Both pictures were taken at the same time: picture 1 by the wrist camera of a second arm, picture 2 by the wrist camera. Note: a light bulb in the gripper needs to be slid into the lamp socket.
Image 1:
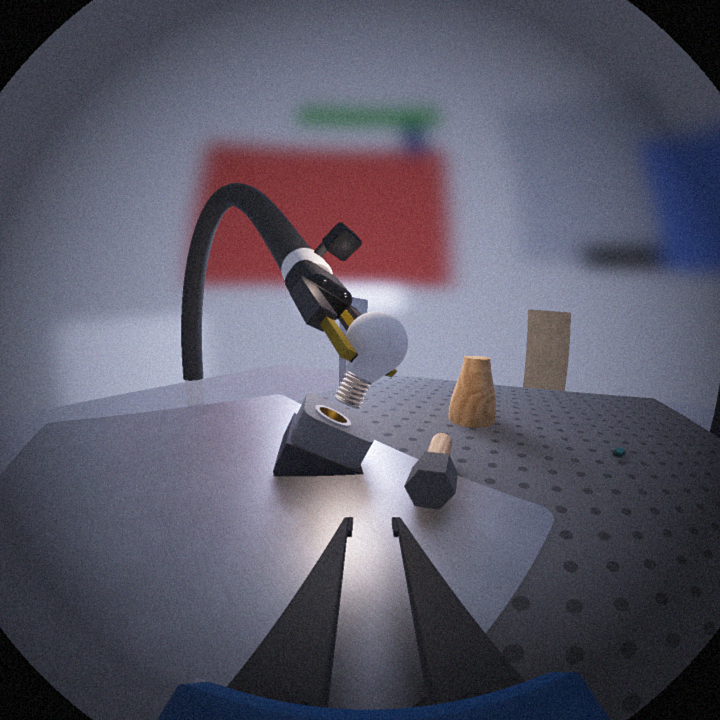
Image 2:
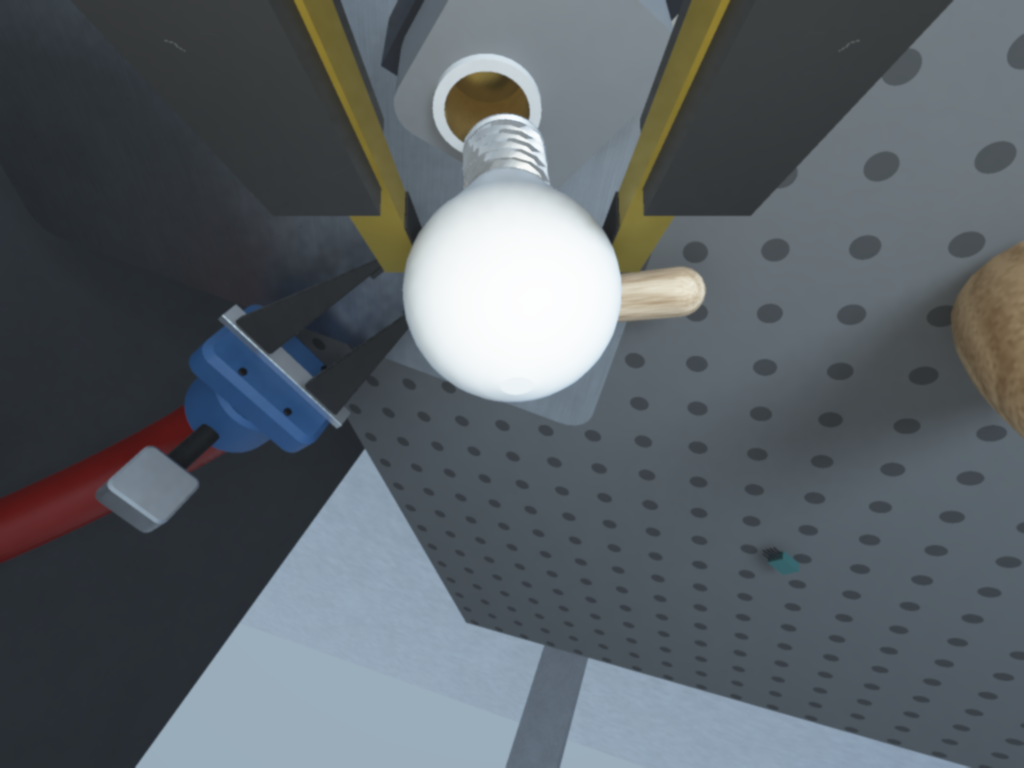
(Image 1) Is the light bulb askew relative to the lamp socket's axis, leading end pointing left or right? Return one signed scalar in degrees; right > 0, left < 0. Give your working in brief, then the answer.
Leading end at x=346, y=402
50 mm back along its center line: x=372, y=351
If it were straight, that would be at x=373, y=351
The difference has a component of 0.8 px left
At about 1.16 px/mm, that's 0.8 / 1.16 = 0.7 mm
Its rear end leans asin(0.7 / 50) = 1° that way, so its leading end points right
So: 1
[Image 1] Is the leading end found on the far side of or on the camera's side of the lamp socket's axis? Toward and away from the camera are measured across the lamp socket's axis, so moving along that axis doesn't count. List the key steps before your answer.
Image 1: leading end at x=346, y=402, lamp socket at x=333, y=414
Image 2: leading end at x=504, y=150, lamp socket at x=487, y=113
Let g be the gap along the axis, d the offset away from image 1's camera, and s the offset to the right in image 1
s ≈ 5.3 mm
In image 1 it looks 14.7 mm out along the axis: 0.96 g + 0.27 d = 14.7
In image 2 it looks 10.0 mm out along the axis: 0.57 g - 0.58 d + 0.58 s = 10.0
Solving: g = 14.6 mm, d = 2.4 mm
So: far side
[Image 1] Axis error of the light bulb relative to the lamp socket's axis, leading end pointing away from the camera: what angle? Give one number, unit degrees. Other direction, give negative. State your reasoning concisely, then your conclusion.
If it were straight, the light bulb would be seen about 78° from end-on
It's seen about 81° from end-on
Its rear end leans 81 - 78 = 3° away from the camera, so its leading end points towards the camera
So: -3
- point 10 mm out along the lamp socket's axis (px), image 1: x=338, y=405
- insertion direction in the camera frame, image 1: [-0.46, 0.89, 0.06]
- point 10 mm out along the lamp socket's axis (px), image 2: x=487, y=133
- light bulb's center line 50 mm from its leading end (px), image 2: x=510, y=270
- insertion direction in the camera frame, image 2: [-0.01, -0.88, 0.48]
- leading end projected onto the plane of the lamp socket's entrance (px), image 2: x=504, y=119
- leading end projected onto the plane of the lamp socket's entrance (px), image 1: x=339, y=417
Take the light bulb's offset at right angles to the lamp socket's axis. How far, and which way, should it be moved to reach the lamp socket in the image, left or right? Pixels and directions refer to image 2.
5.4 mm left
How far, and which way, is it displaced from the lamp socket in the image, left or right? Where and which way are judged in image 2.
5.4 mm right
